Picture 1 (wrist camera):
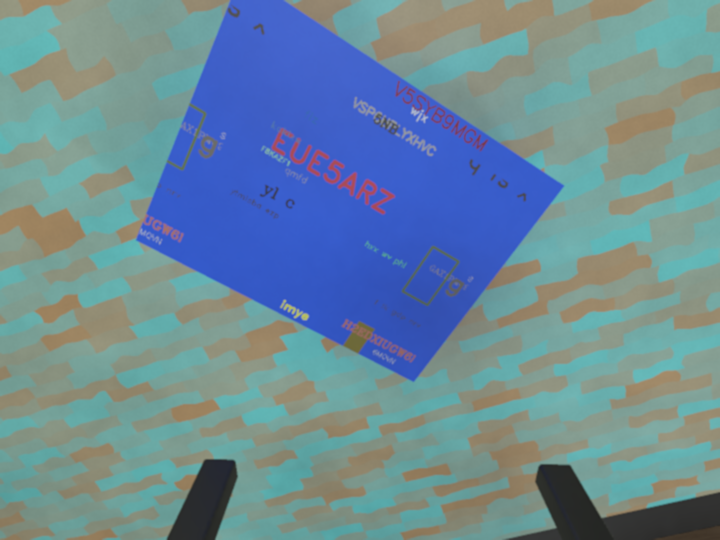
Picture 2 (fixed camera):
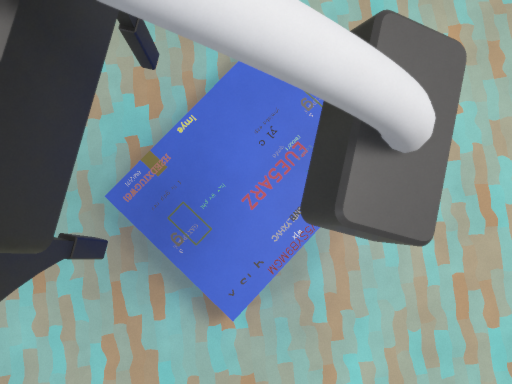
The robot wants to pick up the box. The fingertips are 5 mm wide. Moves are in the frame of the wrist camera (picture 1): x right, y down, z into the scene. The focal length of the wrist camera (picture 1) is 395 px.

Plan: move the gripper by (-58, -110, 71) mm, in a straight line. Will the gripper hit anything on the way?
Yes

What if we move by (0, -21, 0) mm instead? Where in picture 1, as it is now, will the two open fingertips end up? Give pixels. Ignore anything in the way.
(237, 398) and (535, 402)

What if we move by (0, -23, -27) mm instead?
(200, 427) and (589, 432)
